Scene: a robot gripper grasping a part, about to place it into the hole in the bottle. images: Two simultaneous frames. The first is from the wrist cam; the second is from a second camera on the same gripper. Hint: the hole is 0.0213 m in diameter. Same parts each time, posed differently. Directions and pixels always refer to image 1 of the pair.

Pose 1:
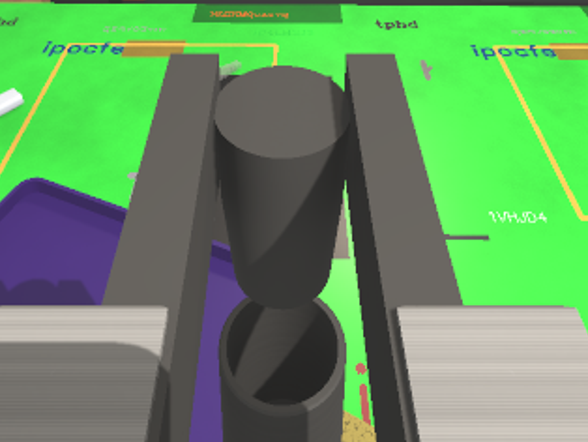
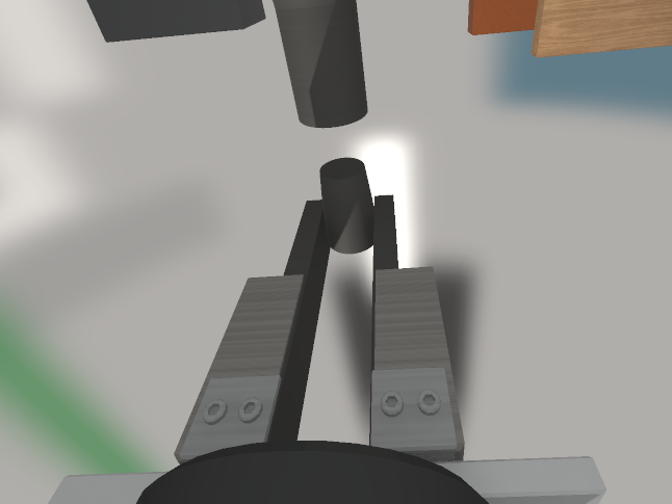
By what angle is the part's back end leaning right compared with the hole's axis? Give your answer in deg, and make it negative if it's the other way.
0
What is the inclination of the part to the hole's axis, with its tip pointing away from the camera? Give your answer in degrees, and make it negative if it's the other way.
0
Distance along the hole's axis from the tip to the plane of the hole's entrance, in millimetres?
21 mm

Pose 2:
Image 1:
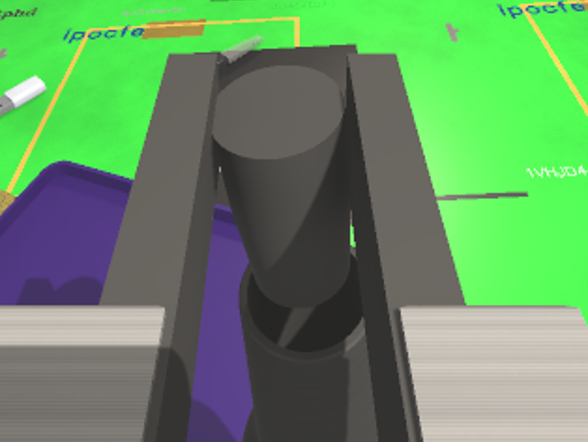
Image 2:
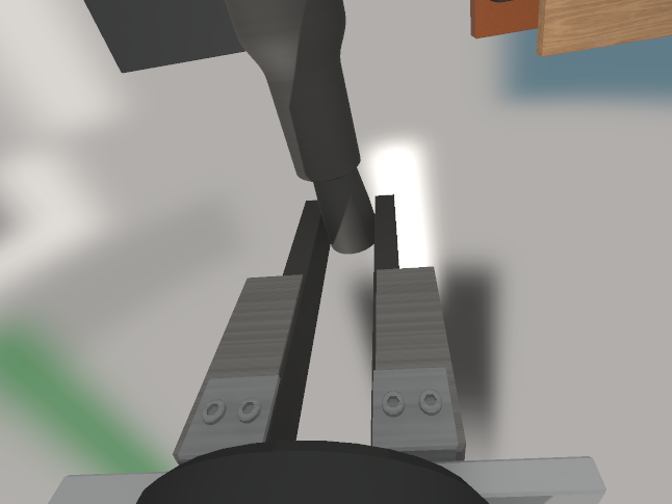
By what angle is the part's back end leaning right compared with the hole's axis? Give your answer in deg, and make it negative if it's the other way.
-3
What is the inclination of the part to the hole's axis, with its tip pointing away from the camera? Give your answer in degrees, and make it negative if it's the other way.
-1
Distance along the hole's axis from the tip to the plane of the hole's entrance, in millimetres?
3 mm

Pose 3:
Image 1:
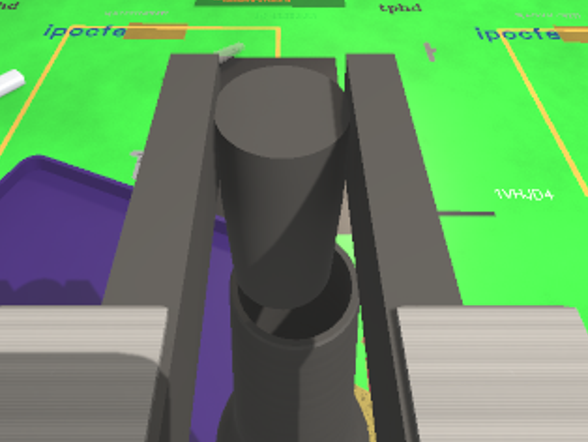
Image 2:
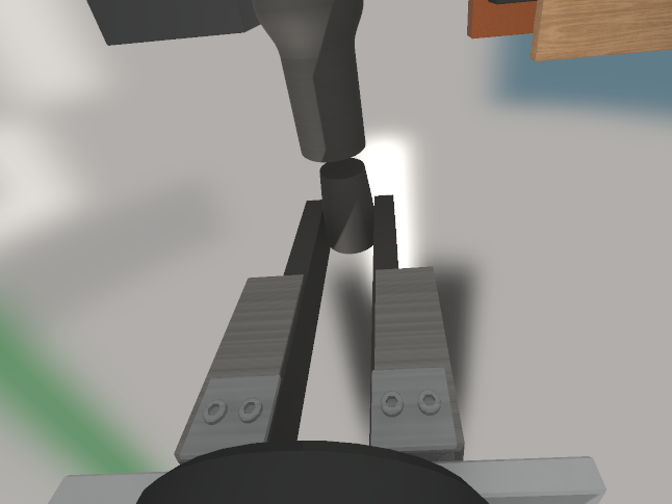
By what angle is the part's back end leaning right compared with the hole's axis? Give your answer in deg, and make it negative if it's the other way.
0
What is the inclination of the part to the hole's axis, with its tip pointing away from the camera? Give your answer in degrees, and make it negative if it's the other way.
0
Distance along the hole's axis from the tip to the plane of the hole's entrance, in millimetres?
8 mm

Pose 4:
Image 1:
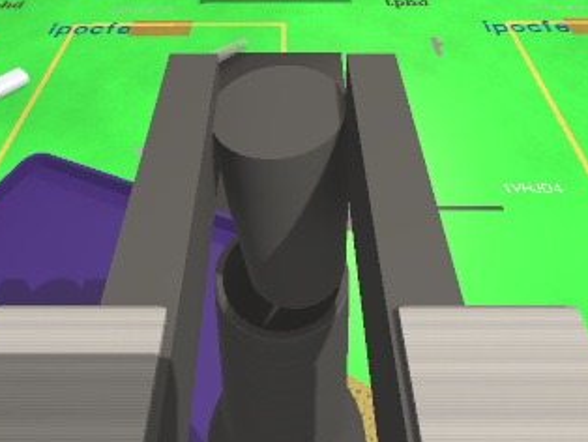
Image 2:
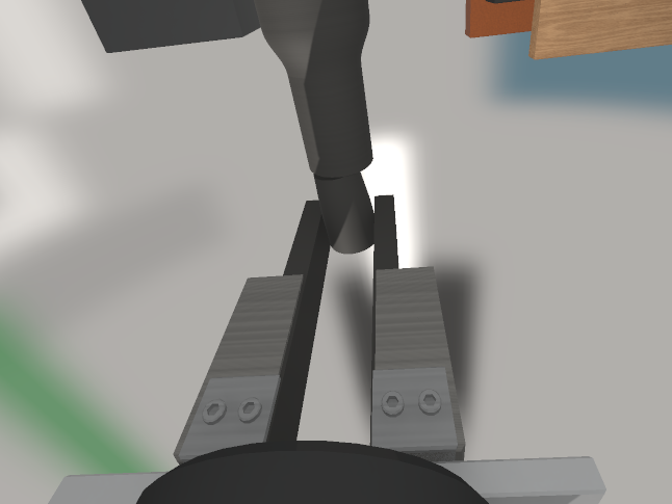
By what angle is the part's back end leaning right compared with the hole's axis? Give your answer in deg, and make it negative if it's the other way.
-4
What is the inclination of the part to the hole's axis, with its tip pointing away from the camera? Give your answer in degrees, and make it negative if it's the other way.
0
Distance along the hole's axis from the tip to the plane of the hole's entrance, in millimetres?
3 mm
